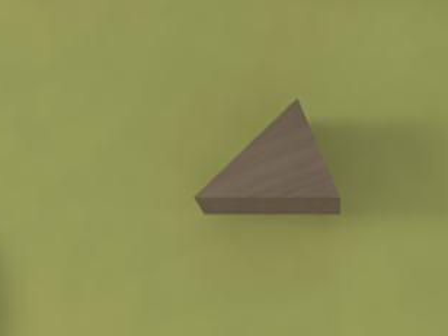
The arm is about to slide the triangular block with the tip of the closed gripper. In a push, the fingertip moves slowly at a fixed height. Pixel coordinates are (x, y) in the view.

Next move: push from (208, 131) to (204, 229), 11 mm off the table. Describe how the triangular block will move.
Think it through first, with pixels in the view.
In the view, it goes mostly down.
The center of mass is at (279, 173). Projected to the push's height, it's at (280, 178).
The push's line passes left of the center of mass.
Pushing down, left of the center of mass, turns it counterclockwise.
Answer: It slides, and turns counterclockwise by about 15° (seen from above).
